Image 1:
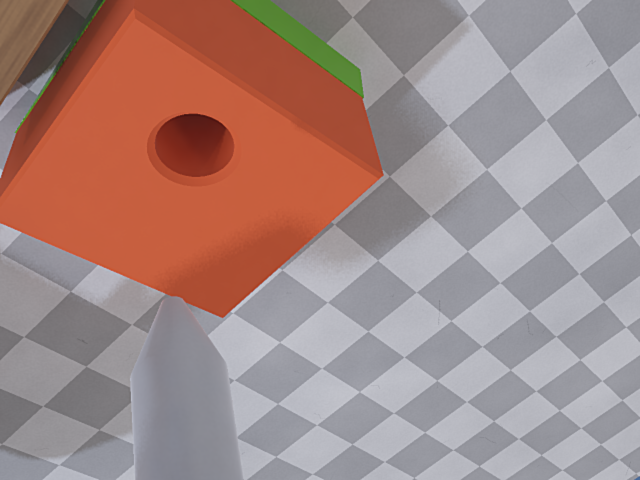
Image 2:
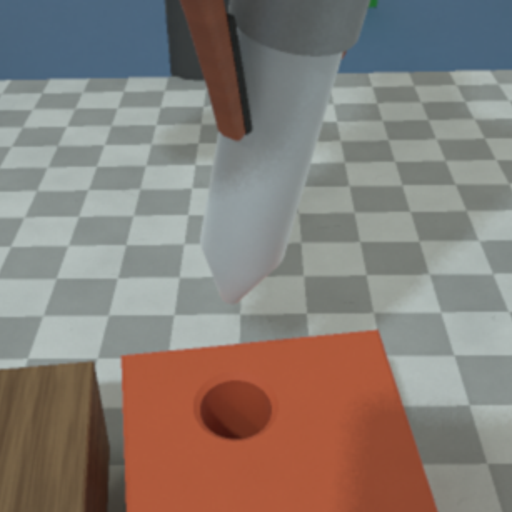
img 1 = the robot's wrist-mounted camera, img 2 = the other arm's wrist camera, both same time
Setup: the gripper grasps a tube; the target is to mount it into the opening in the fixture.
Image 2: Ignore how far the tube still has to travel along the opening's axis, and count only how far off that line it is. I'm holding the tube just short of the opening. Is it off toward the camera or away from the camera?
It's off toward the camera.

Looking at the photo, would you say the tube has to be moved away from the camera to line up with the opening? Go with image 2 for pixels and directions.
Yes

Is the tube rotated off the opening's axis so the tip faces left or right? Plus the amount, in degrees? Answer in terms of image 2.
Left, 10°

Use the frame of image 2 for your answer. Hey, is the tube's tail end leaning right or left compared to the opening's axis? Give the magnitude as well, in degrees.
Right, 10°

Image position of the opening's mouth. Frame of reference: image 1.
(194, 150)

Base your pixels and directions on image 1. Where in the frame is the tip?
(172, 302)

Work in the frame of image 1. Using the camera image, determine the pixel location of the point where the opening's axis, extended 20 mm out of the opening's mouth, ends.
(192, 210)

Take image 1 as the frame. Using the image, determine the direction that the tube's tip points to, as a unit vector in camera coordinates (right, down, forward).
[-0.21, -0.78, 0.59]

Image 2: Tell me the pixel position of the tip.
(230, 296)

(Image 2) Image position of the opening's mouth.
(235, 405)

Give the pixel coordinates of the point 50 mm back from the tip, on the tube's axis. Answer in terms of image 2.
(281, 76)

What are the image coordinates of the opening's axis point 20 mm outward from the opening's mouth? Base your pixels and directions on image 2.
(235, 353)

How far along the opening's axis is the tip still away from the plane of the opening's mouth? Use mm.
42 mm

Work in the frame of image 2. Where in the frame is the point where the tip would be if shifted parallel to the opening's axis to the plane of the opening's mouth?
(232, 417)

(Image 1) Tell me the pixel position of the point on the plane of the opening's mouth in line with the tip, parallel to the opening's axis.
(181, 158)
